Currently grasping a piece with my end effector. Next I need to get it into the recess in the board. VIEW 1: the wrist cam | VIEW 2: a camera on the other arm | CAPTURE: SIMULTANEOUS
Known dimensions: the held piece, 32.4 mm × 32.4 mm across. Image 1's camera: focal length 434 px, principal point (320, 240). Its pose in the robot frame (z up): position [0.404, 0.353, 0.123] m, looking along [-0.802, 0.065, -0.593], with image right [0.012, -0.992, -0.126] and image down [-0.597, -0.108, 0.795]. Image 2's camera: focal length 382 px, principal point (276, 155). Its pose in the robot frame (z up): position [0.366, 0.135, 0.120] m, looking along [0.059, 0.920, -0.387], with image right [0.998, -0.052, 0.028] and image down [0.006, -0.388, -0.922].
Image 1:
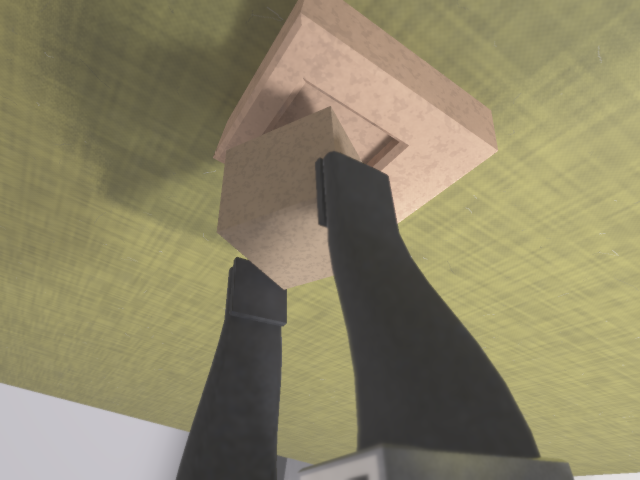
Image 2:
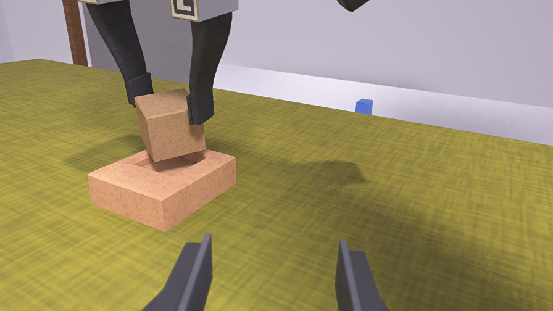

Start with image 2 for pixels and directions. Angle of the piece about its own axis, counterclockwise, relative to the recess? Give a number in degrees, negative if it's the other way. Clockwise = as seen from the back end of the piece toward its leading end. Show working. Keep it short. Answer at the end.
Across its leading end, its midline runs from (149, 150) to (196, 139)
Matched to the recess, that would run from (156, 155) to (188, 134)
So it's rolled about 32° clockwise
=> -32

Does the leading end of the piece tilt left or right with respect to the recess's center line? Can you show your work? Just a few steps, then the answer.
Leading end at (173, 144)
30 mm back along its center line: (167, 102)
If it were straight, that would be at (169, 99)
The difference has a component of 2.7 px left
At about 1.7 px/mm, that's 2.7 / 1.7 = 1.6 mm
Its back end leans asin(1.6 / 30) = 3° that way, so its leading end points right
=> right

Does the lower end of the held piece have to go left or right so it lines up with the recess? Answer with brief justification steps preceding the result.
Leading end at (173, 144), recess at (170, 158)
Gap along the axis ≈ 7.9 mm
Pushed straight in, it lands at (174, 156)
Its miss has a component of 4.2 px right
Scale that way ≈ 1.59 px/mm
Offset = 4.2 / 1.59 = 2.6 mm
=> left

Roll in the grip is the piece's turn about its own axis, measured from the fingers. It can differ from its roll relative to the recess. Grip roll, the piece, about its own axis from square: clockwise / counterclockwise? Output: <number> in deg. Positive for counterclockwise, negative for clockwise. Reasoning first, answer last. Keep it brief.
Across its leading end, its midline runs from (149, 150) to (196, 139)
Square in the fingers, that would run from (156, 155) to (188, 134)
So it's rolled about 32° clockwise
=> -32

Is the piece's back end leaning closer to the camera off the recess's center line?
yes

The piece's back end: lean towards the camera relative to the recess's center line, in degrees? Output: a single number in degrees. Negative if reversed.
9

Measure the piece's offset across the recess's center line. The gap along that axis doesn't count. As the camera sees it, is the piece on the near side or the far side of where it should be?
the far side

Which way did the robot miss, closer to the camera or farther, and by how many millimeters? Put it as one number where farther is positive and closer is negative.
+4.4 mm
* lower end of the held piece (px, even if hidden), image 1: (303, 165)
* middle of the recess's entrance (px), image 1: (323, 152)
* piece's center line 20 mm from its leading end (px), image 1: (305, 217)
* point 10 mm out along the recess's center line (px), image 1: (318, 175)
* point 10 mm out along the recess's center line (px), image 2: (169, 144)
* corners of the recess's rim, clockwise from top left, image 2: (131, 162), (169, 145), (207, 155), (171, 174)
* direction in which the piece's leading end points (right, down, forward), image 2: [-0.02, 0.84, 0.54]
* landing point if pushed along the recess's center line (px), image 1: (307, 147)
